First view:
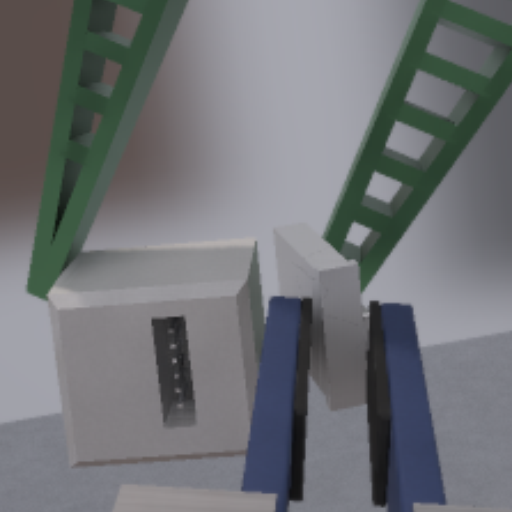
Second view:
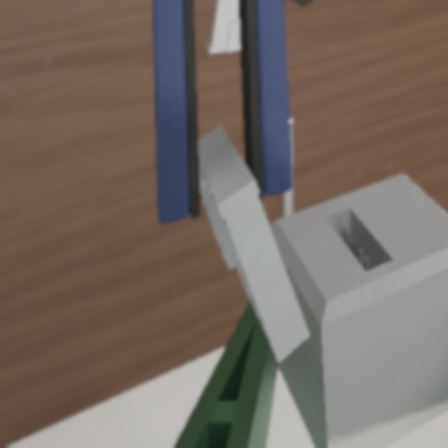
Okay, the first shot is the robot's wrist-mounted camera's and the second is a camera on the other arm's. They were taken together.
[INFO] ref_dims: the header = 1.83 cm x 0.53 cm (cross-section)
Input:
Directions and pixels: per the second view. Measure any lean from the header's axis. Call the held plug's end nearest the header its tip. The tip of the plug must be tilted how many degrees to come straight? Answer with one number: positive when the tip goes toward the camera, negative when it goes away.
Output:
+6.3°
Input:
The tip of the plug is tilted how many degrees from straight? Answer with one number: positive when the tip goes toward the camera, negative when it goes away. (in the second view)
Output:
-6.3°
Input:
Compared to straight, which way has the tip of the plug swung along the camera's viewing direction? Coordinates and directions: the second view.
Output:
Away from the camera
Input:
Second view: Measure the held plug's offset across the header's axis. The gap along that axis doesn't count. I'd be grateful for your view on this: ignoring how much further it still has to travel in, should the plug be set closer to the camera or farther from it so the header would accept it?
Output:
farther
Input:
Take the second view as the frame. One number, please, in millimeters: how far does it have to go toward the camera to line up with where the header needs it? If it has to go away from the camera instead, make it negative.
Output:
-20.8 mm
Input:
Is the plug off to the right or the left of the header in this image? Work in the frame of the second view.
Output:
The left
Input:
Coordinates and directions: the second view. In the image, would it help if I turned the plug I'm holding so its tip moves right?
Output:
No
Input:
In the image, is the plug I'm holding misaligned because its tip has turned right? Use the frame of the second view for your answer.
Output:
Yes
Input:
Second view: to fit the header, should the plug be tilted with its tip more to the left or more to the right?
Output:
left
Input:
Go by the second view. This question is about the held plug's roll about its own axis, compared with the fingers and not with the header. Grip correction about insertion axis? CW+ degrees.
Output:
+8.2°
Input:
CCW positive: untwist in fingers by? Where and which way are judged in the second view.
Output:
-8.2°
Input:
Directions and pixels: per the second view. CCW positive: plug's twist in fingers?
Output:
+8.2°
